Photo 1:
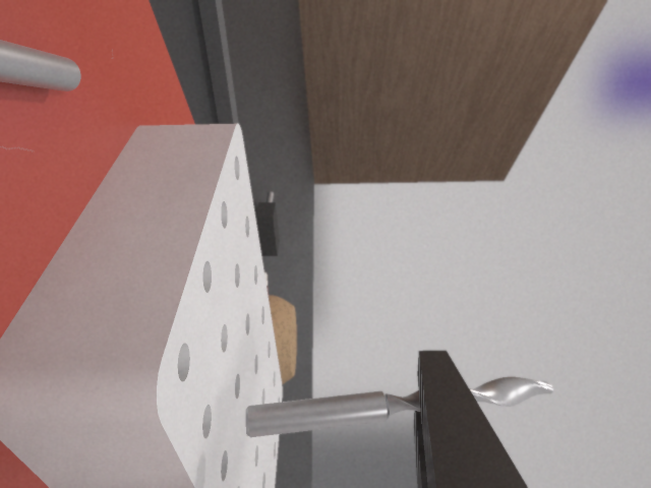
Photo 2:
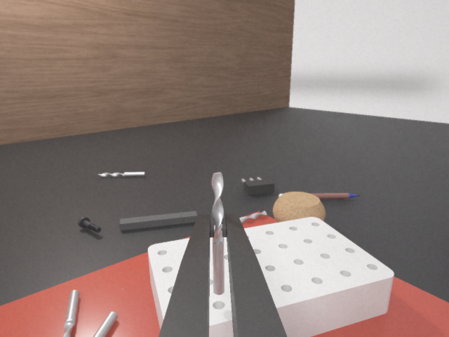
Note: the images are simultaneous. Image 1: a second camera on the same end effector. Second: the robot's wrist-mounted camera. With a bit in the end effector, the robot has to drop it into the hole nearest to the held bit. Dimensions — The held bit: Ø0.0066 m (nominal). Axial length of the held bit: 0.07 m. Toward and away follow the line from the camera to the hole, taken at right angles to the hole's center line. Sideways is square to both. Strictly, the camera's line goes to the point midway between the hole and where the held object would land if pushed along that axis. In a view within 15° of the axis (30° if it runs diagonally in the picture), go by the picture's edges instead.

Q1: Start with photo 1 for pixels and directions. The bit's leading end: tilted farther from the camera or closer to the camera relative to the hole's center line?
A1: Closer

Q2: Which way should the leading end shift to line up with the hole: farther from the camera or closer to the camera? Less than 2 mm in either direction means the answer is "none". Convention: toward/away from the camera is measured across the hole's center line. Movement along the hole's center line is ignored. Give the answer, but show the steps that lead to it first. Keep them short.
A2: Photo 1: leading end at (246, 421), hole at (207, 421)
Photo 2: leading end at (218, 292), hole at (218, 305)
Let g be the gap along the axis, d the offset away from photo 1's camera, and s the offset downward in photo 1
s ≈ 0.1 mm
In photo 1 it looks 8.4 mm out along the axis: 0.97 g + 0.26 d = 8.4
In photo 2 it looks 0.2 mm across the axis (right is positive): 0.7 d + 0.71 s = 0.2
Solving: g = 8.6 mm, d = 0.2 mm
Final answer: none

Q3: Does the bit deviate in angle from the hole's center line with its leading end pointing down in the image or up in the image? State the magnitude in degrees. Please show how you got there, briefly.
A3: Leading end at (246, 421)
50 mm back along its center line: (464, 396)
If it were straight, that would be at (476, 420)
The difference has a component of 24.5 px up in the image
At about 4.75 px/mm, that's 24.5 / 4.75 = 5.2 mm
Its tail end leans asin(5.2 / 50) = 6° that way, so its leading end points down in the image
Final answer: Down, 6 deg

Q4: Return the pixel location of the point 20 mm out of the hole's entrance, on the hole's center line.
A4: (298, 420)

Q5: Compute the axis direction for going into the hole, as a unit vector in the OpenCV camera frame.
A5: [-1.00, 0.01, 0.02]

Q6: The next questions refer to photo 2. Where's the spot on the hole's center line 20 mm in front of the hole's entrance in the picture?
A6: (218, 275)

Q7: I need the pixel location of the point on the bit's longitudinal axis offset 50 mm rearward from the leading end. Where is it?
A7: (217, 208)

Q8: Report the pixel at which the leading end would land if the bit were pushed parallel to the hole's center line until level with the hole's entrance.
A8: (219, 305)

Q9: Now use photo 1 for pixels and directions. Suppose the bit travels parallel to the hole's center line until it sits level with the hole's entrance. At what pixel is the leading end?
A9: (207, 422)

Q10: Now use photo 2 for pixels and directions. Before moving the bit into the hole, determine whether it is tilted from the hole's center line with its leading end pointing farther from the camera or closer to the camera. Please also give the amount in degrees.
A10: Closer, 8 deg

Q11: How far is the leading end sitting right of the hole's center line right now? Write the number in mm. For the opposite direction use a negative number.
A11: 0.2
